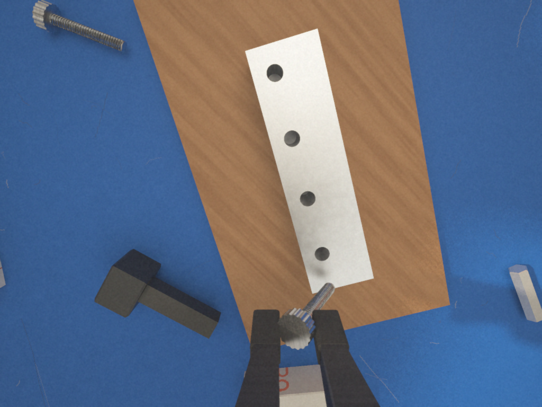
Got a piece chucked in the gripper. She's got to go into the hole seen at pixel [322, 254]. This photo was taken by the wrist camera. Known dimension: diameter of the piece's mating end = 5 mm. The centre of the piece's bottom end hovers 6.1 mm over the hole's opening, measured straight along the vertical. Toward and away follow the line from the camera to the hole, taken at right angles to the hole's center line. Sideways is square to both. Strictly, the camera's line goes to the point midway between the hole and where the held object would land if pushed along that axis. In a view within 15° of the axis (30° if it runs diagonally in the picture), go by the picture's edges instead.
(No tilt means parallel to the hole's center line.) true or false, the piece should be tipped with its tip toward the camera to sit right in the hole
true
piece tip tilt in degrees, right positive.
25
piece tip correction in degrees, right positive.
-25
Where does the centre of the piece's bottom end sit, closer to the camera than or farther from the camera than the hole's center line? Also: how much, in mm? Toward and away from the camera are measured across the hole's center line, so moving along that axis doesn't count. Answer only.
Farther, 12.9 mm
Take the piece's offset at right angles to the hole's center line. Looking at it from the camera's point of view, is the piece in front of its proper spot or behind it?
behind
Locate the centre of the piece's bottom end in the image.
[329, 287]
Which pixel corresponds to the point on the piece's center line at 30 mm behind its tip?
[302, 320]
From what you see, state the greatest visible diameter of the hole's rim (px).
15 px
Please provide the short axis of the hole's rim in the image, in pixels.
14 px
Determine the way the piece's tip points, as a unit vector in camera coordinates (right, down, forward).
[0.47, -0.15, 0.87]
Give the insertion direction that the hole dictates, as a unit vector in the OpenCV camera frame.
[0.01, -0.23, 0.97]
